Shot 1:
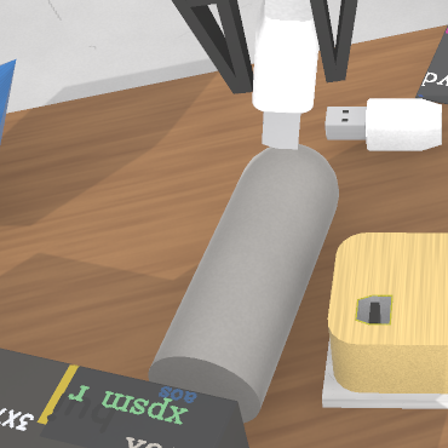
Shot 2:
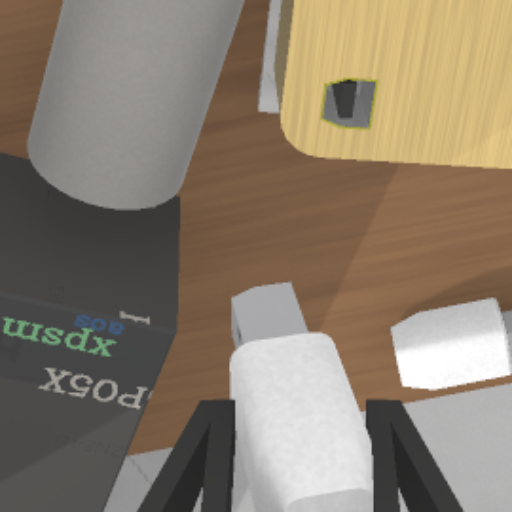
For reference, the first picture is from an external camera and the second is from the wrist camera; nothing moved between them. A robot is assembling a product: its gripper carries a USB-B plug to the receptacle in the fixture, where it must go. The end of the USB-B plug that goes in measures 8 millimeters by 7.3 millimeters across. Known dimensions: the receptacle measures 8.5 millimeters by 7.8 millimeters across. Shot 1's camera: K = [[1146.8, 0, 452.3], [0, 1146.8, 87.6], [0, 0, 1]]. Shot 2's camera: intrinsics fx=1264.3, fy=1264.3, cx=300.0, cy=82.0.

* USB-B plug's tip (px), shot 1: [280, 136]
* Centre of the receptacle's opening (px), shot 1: [374, 309]
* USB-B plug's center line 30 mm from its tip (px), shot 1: [288, 21]
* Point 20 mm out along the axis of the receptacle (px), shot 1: [369, 251]
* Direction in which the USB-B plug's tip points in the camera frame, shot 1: [-0.15, 0.76, 0.64]
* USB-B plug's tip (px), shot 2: [260, 310]
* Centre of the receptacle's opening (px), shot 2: [348, 103]
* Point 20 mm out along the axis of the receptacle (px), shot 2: [363, 166]
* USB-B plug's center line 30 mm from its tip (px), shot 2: [318, 498]
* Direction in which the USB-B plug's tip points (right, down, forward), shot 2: [-0.22, -0.48, 0.85]
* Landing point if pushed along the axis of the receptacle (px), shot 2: [243, 100]
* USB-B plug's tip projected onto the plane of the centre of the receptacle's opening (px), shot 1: [302, 311]

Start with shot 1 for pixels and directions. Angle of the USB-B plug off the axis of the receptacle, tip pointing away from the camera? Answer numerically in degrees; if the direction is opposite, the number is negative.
+3.1

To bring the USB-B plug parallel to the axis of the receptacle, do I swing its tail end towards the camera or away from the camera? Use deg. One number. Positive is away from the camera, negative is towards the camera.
+3.1

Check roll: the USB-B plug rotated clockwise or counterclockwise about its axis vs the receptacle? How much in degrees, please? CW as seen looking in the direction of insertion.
Counterclockwise, 6.5°

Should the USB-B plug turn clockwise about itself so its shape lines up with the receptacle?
Yes

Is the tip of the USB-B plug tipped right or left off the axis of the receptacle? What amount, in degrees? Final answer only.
Left, 8.4°
